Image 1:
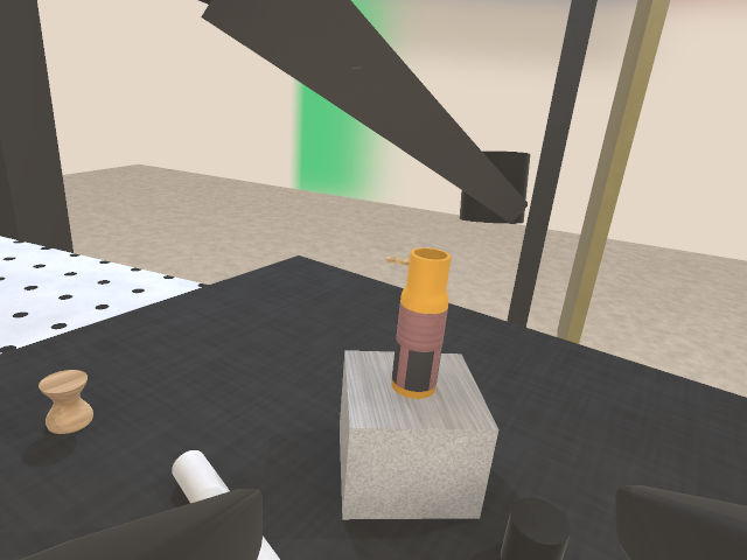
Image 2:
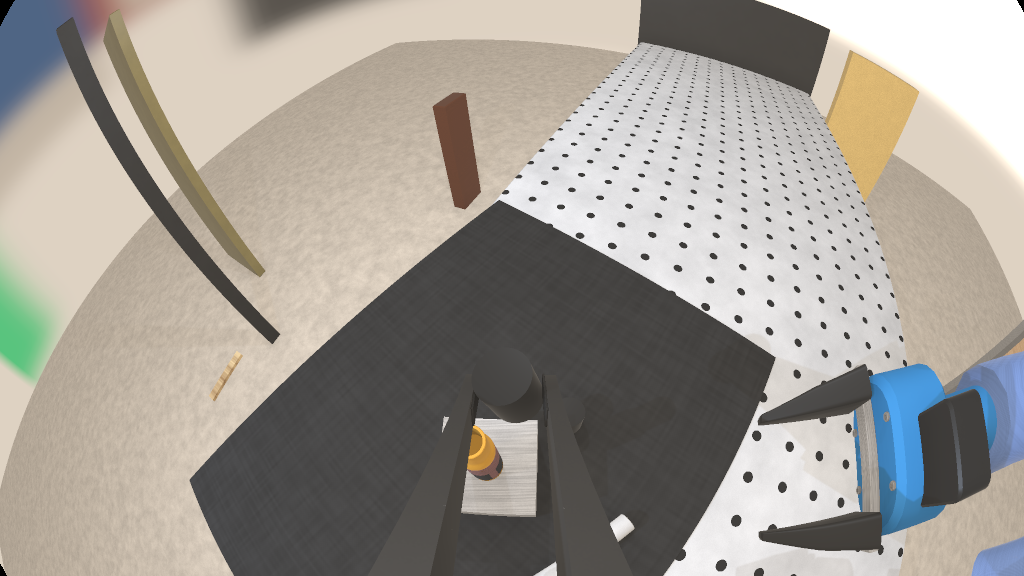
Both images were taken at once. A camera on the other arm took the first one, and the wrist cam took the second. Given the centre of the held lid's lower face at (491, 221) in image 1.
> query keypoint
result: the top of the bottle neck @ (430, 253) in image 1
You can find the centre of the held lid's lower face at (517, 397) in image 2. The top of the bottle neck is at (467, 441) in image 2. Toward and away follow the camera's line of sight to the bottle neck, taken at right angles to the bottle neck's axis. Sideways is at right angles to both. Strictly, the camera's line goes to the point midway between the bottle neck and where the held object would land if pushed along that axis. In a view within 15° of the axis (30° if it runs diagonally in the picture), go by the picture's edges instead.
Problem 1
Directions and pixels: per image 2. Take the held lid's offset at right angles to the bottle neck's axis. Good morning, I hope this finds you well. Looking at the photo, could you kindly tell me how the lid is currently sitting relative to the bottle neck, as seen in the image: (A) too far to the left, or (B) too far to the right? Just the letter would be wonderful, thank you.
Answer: B
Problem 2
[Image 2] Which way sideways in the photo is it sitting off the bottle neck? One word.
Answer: right
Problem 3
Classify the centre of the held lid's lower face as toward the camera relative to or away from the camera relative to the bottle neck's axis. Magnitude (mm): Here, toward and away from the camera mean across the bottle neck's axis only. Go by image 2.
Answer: 3.3 mm away
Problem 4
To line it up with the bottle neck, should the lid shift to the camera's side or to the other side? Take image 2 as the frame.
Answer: the camera's side
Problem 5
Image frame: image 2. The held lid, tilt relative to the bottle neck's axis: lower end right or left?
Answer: right
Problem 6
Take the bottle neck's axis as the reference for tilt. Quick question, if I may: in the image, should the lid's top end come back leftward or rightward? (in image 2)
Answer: It should come back 10° rightward.
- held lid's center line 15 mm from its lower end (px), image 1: (494, 181)
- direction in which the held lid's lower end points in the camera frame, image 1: [-0.04, 0.98, 0.19]
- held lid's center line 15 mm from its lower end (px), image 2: (508, 385)
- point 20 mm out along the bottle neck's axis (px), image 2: (459, 430)
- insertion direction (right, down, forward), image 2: [0.06, 0.60, 0.80]
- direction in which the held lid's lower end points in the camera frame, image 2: [0.24, 0.57, 0.79]
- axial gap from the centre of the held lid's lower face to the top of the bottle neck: 22.9 mm
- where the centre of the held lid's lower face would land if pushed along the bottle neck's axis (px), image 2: (519, 412)
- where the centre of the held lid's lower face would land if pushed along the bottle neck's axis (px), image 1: (481, 275)
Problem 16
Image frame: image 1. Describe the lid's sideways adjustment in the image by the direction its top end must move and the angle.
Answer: Right, 4°
